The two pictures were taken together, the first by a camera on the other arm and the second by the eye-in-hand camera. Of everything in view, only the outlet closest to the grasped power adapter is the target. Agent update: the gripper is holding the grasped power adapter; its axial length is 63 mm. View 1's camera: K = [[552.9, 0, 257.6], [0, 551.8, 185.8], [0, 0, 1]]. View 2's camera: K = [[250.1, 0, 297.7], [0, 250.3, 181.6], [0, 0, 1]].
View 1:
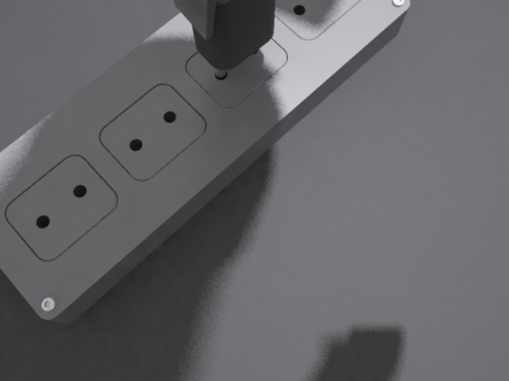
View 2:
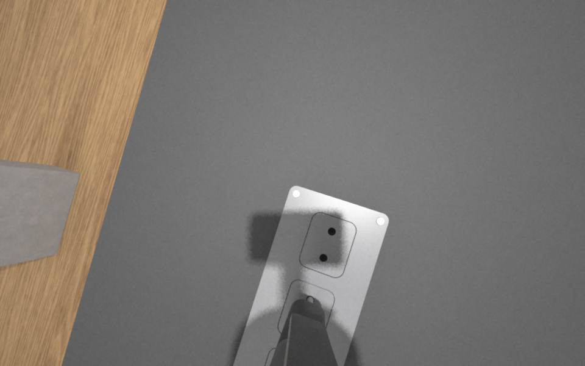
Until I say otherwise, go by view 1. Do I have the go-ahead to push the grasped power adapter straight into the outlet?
Not yet. Turn the grasped power adapter 2 degrees counterclockwise, as seen from its tail end. Then slide it straight in.
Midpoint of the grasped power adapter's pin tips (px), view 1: (236, 61)
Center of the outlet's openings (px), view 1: (236, 61)
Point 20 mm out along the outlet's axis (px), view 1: (235, 36)
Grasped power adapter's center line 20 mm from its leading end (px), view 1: (234, 35)
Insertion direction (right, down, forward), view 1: [0.00, 0.31, 0.95]
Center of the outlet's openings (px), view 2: (305, 313)
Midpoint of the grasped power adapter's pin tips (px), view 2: (305, 312)
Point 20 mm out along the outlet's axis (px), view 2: (302, 328)
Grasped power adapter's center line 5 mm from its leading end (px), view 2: (304, 316)
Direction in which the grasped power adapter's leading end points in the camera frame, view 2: [0.12, 0.06, 0.99]
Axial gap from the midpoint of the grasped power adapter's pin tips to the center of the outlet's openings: 0.2 mm
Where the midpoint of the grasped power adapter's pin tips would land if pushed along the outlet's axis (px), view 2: (305, 312)
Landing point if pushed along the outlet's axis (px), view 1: (236, 61)
